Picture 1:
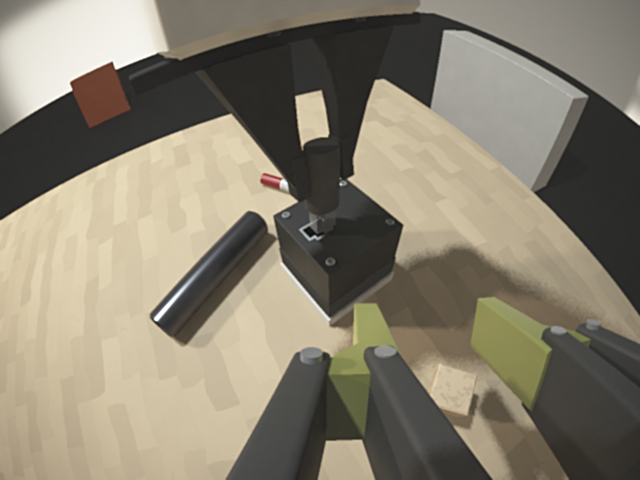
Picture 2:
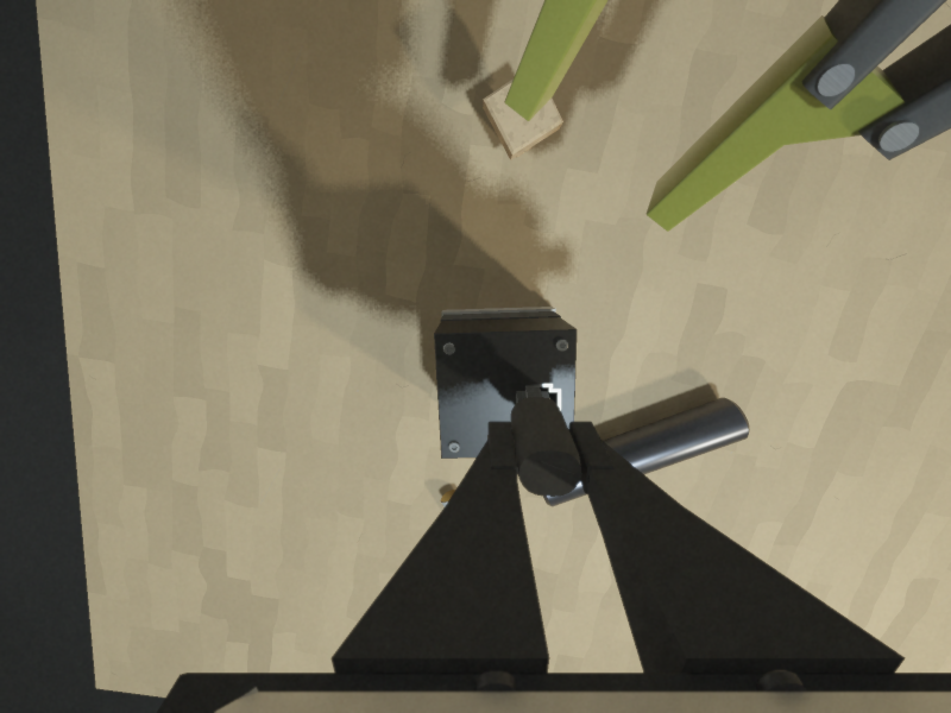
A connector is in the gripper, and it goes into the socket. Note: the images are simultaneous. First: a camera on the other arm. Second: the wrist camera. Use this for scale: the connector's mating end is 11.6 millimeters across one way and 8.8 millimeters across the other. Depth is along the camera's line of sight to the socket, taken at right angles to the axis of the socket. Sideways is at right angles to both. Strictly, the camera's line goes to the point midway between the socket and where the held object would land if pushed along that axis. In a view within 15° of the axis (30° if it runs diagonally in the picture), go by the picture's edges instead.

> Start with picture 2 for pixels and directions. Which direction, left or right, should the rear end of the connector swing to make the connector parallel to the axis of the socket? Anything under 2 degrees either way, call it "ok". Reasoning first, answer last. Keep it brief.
Tip at (531, 399)
30 mm back along its center line: (541, 437)
If it were straight, that would be at (545, 434)
The difference has a component of 5.1 px left
At about 3.35 px/mm, that's 5.1 / 3.35 = 1.5 mm
Its rear end leans asin(1.5 / 30) = 3° that way, so its tip points right
Answer: Right
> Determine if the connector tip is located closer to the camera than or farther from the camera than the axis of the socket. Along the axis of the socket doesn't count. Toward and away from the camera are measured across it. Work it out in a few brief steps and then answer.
Picture 2: tip at (531, 399), socket at (541, 401)
Picture 1: tip at (322, 225), socket at (315, 228)
Let g be the gap along the axis, d the offset away from picture 2's camera, and s the offset to the right in picture 2
s ≈ -3.1 mm
In picture 2 it looks -2.4 mm out along the axis: 0.39 g + 0.92 d + 0.02 s = -2.4
In picture 1 it looks 1.1 mm out along the axis: 0.65 g + 0.43 d - 0.63 s = 1.1
Solving: g = 0.5 mm, d = -2.8 mm
Answer: Closer
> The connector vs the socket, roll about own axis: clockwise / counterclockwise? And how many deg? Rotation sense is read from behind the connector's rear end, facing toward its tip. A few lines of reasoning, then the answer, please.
Across its tip, its midline runs from (515, 398) to (547, 399)
Matched to the socket, that would run from (515, 399) to (547, 398)
So it's rolled about 2° clockwise
Answer: Clockwise, 2 degrees
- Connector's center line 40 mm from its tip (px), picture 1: (321, 162)
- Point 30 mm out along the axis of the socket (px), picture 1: (312, 185)
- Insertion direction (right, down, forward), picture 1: [0.03, 0.62, 0.79]
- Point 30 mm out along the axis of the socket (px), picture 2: (557, 437)
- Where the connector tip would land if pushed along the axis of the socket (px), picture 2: (531, 398)
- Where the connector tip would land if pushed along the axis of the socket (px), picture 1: (322, 226)
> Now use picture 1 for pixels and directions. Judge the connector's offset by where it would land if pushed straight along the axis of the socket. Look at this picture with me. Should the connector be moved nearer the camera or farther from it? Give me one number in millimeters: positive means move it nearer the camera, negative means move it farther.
+1.1 mm
